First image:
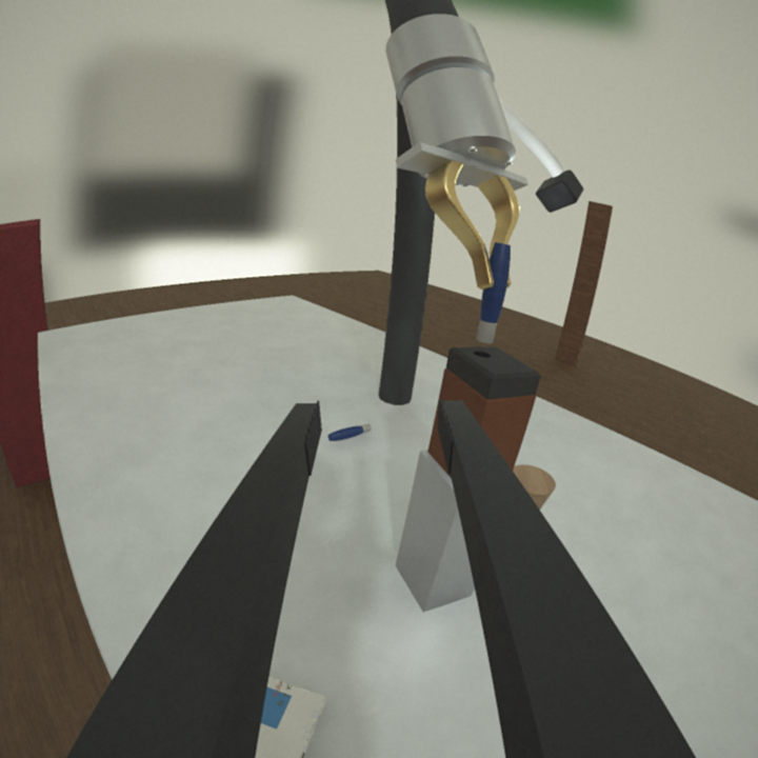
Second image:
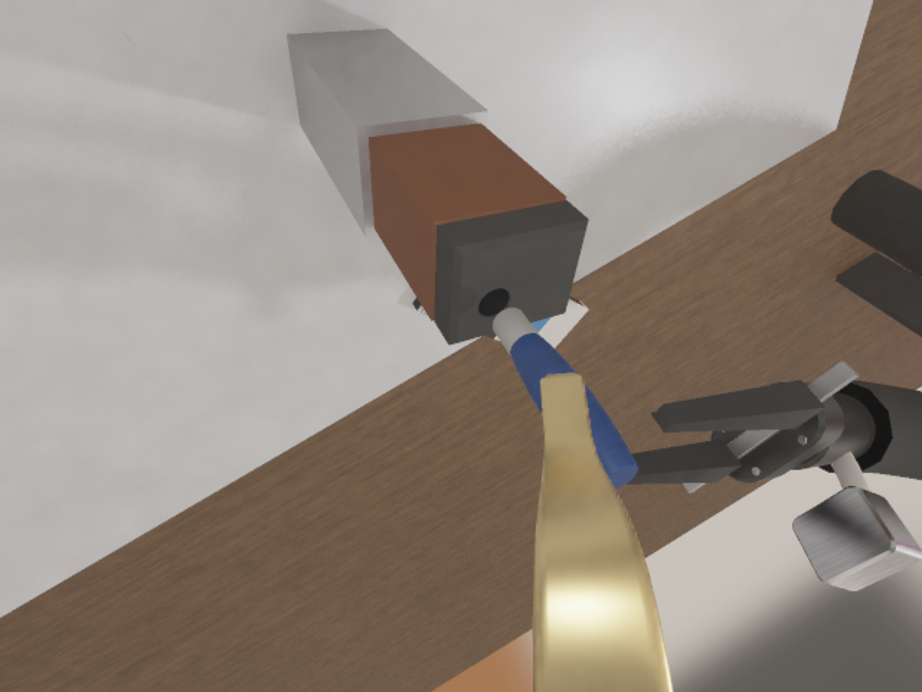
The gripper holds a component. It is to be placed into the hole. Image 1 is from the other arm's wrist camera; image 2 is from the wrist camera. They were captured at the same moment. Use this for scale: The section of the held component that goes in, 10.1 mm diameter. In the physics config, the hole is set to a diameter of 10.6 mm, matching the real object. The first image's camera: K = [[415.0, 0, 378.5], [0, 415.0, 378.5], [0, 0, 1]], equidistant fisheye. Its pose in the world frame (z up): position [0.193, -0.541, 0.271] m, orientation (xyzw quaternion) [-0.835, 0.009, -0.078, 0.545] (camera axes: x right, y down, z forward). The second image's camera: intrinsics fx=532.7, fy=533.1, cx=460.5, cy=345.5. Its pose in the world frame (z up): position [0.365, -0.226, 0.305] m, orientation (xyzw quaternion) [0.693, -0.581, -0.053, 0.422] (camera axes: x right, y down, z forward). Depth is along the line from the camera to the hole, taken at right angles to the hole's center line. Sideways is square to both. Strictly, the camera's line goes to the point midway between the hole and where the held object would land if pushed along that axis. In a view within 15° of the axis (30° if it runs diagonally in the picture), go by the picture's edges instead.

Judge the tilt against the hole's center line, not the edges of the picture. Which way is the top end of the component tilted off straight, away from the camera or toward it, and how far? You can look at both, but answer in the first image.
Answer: Away from the camera, 3 degrees
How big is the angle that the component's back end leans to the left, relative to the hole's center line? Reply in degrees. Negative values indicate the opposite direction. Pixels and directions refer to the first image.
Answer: 0
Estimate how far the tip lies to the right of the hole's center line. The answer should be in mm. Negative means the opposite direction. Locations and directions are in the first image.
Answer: 0
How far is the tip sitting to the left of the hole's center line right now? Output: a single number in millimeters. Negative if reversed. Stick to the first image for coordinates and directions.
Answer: 0
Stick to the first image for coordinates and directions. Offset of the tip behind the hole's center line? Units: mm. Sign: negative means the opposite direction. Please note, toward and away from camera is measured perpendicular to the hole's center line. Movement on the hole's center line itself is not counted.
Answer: 0
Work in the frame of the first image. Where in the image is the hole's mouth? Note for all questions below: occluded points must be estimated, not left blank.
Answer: (482, 354)
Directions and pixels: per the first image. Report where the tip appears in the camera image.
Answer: (484, 341)
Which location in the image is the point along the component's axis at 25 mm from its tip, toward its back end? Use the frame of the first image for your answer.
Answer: (492, 299)
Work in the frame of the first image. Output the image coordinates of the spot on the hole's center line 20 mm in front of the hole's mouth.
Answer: (488, 322)
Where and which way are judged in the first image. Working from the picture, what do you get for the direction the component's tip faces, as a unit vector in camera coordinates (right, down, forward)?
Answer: [-0.13, 0.93, 0.34]
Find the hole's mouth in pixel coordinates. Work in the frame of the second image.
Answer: (494, 303)
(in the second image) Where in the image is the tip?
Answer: (507, 320)
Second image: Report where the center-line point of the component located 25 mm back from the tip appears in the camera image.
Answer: (548, 377)
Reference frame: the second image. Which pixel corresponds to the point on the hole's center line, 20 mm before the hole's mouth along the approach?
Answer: (527, 345)
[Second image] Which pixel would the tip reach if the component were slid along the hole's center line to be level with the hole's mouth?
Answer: (494, 304)
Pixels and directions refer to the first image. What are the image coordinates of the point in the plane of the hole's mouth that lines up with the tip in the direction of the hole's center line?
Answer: (481, 354)
